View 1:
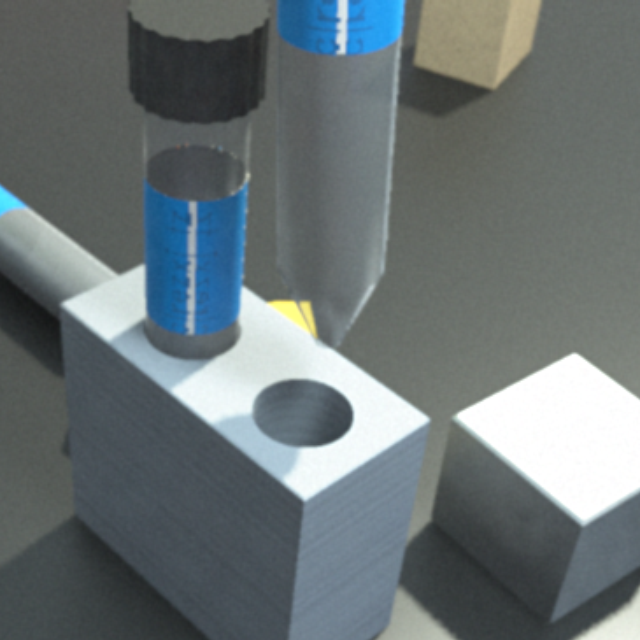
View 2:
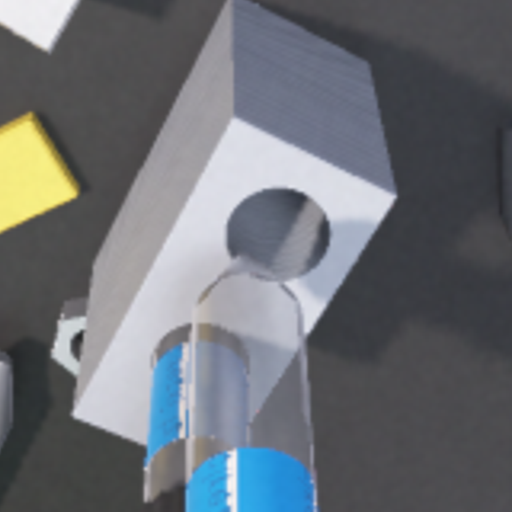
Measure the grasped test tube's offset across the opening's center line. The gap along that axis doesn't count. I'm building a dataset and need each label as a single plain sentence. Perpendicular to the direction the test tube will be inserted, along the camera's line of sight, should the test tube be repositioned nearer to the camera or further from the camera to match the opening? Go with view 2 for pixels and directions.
It should be repositioned further from the camera.
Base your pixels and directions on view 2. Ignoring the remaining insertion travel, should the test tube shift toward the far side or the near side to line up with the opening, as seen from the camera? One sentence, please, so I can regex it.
It should shift toward the far side.
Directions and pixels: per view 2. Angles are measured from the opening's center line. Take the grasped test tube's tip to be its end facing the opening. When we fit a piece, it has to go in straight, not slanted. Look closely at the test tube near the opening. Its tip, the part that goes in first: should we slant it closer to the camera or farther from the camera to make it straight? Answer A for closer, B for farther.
B
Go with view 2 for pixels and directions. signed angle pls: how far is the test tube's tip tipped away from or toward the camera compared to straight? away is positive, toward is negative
-4°
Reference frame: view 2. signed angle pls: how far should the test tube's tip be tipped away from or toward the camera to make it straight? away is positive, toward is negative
+4°
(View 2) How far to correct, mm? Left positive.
-5.2 mm
